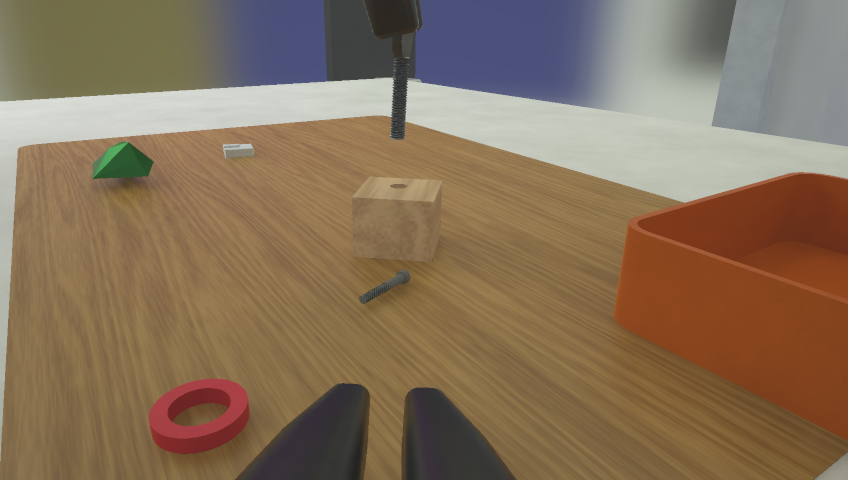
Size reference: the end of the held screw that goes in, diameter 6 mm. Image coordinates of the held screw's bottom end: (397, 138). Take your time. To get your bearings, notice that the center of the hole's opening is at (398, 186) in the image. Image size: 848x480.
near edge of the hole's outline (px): (398, 188)
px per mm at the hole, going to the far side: 0.7
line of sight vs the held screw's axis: 78°
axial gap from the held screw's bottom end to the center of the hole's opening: 18.3 mm
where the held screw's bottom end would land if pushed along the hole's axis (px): (397, 183)
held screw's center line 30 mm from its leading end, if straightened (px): (397, 57)

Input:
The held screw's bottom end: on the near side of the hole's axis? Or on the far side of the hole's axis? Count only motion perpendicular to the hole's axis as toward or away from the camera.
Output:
far side

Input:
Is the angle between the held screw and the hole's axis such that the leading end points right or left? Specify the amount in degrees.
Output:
left, 3°

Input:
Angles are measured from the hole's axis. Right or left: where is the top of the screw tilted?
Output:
right

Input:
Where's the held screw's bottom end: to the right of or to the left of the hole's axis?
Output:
left
